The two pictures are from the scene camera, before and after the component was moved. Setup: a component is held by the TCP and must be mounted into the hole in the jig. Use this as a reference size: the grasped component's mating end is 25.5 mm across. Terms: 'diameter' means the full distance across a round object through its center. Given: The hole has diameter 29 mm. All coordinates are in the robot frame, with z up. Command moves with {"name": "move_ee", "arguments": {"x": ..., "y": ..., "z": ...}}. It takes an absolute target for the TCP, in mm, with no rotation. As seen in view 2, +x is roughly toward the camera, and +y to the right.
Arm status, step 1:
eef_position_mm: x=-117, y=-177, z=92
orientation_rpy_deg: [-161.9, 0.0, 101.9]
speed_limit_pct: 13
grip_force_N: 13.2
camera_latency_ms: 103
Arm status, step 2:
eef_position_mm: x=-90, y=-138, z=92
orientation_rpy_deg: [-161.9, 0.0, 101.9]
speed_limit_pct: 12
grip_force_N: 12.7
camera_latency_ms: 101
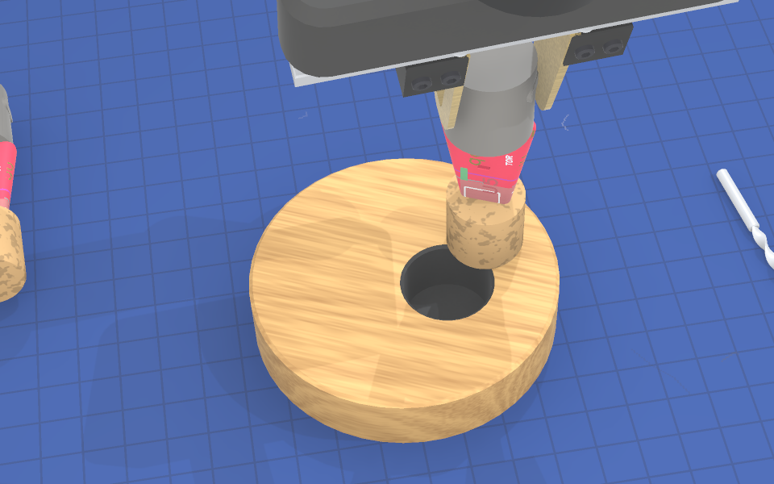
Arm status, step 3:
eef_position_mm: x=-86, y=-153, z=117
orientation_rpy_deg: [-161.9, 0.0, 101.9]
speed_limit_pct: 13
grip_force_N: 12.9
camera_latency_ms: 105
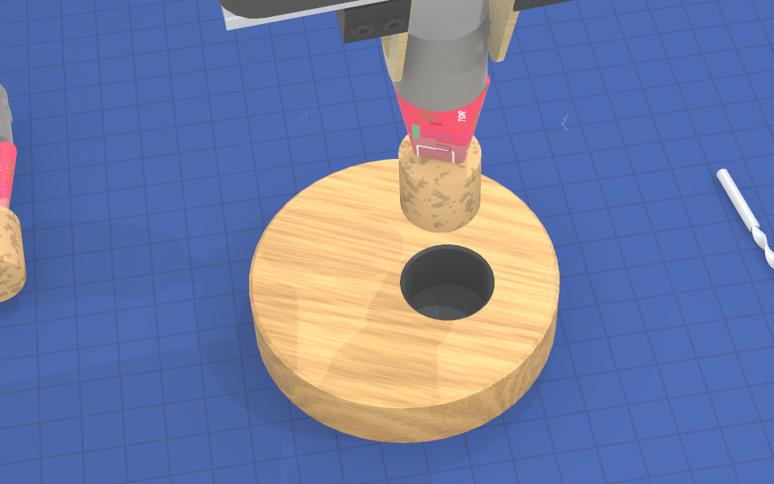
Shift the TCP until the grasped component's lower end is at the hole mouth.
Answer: {"name": "move_ee", "arguments": {"x": -75, "y": -151, "z": 90}}

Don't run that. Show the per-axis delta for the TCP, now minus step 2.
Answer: x=4, y=-15, z=25
